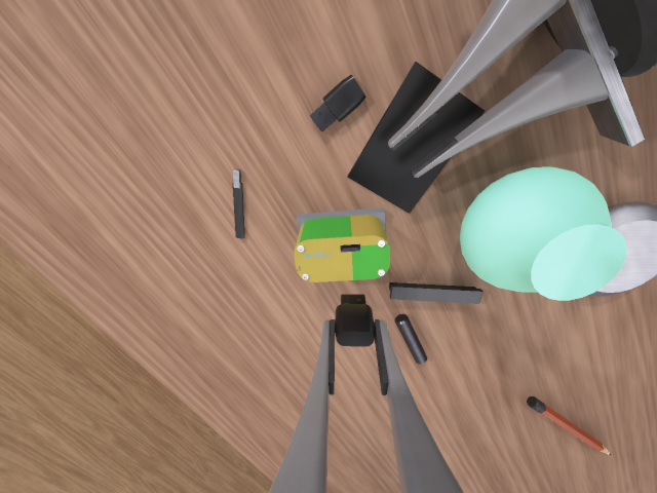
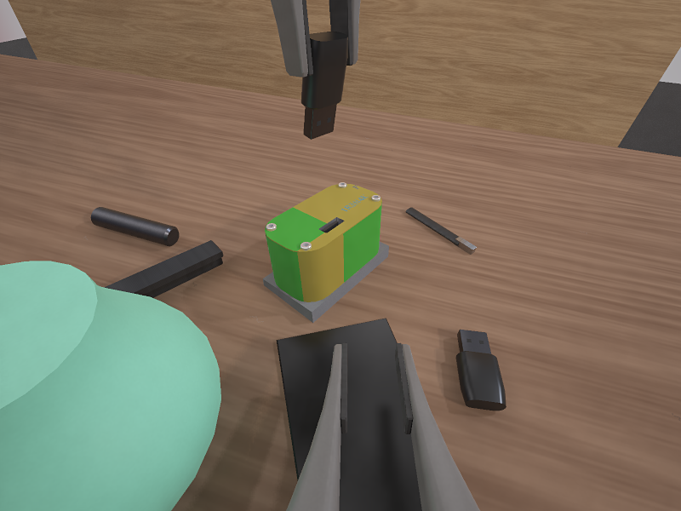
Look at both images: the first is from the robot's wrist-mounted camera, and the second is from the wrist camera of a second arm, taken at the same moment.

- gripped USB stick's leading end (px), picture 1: (352, 298)
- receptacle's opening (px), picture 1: (350, 248)
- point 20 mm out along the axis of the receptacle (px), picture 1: (351, 266)
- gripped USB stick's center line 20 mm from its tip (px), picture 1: (354, 320)
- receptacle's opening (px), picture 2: (331, 224)
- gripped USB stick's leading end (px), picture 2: (318, 133)
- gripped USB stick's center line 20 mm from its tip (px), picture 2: (324, 78)
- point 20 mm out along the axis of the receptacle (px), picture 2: (330, 185)
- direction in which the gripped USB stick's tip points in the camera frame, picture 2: [-0.14, 0.67, 0.73]
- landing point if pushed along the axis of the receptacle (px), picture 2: (323, 220)
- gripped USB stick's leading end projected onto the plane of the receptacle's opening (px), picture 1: (350, 255)

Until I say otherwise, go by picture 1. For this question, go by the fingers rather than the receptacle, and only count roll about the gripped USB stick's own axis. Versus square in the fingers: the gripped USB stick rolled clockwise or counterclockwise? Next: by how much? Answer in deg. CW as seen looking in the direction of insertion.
0°

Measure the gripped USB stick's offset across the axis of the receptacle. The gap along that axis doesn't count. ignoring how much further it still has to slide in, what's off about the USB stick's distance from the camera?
it's too far

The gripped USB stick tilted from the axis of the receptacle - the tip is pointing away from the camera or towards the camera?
away

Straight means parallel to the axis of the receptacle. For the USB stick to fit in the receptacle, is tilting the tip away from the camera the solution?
No

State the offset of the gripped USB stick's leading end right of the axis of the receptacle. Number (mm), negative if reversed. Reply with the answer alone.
-0.5

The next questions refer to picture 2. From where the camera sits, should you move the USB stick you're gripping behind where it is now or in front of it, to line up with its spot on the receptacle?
In front

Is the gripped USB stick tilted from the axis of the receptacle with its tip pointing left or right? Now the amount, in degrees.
9° left

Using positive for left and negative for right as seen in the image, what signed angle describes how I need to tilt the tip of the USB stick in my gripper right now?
-9°
